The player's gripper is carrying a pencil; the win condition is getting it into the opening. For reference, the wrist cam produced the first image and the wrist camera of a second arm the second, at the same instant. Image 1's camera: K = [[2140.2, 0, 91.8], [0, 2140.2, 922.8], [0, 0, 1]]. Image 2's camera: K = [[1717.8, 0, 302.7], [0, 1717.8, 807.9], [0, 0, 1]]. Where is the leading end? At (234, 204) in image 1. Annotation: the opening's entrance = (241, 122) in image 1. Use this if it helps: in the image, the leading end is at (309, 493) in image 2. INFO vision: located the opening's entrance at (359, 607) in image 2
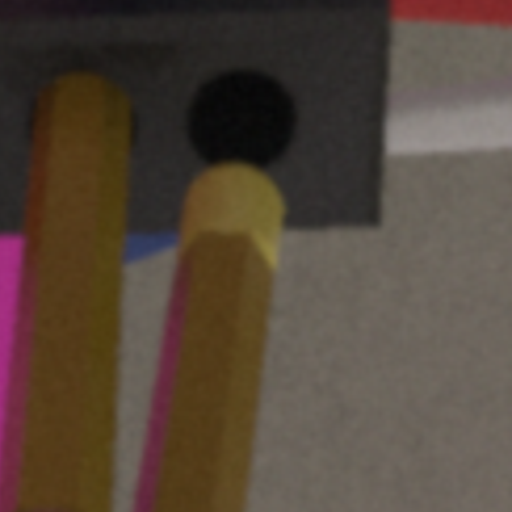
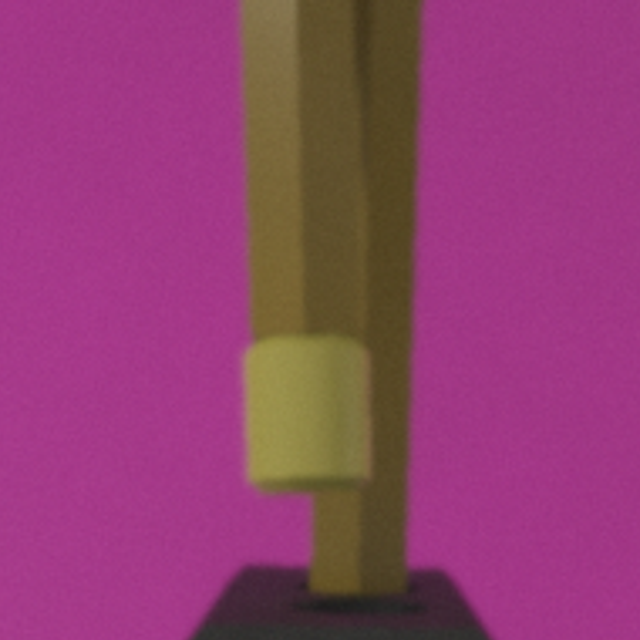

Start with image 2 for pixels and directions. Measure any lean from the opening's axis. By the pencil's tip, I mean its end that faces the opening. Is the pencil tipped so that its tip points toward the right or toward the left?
Its tip points toward the right.
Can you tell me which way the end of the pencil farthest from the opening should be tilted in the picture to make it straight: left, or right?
Right
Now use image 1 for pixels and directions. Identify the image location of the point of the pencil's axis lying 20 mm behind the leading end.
(216, 325)
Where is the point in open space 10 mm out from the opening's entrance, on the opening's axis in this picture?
(243, 173)
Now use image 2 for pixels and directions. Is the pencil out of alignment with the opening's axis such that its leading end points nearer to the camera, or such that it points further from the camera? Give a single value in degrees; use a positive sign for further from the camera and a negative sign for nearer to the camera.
-5
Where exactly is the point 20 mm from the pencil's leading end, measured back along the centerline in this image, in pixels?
(302, 221)
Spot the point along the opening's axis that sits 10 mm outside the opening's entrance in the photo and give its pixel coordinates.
(362, 474)
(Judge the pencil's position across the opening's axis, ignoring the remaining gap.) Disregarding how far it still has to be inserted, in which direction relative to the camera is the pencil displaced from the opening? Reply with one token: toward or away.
away
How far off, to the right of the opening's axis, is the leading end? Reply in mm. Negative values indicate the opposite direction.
-4
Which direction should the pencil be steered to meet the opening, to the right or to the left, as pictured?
It should be steered to the right.
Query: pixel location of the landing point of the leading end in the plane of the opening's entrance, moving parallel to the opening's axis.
(307, 605)
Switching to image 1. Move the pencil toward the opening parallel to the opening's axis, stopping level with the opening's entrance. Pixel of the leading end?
(233, 161)
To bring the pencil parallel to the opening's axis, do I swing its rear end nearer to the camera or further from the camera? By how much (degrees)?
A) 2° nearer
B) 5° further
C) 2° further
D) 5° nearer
A
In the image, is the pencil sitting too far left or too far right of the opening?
Left
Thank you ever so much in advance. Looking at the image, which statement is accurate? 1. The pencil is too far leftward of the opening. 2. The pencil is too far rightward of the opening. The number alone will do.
1
